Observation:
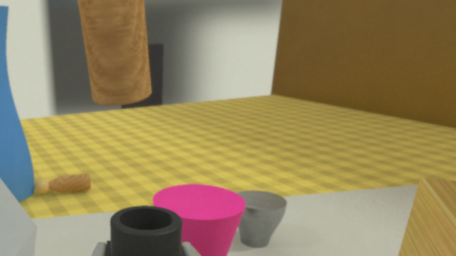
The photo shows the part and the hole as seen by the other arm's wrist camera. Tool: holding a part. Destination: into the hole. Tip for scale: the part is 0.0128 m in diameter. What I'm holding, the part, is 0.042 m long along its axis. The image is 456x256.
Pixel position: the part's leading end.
[122, 97]

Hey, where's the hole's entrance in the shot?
[146, 218]

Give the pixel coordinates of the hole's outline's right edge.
[173, 218]

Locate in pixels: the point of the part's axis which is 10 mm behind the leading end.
[116, 49]

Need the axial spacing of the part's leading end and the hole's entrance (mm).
30

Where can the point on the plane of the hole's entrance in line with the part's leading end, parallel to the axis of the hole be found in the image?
[122, 224]

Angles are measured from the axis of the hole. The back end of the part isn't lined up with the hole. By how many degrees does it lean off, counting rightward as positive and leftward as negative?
-6°

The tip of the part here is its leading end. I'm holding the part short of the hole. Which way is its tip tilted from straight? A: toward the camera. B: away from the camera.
B

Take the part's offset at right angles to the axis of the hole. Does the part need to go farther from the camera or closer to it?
Farther from the camera, by 4 mm.

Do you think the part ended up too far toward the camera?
Yes
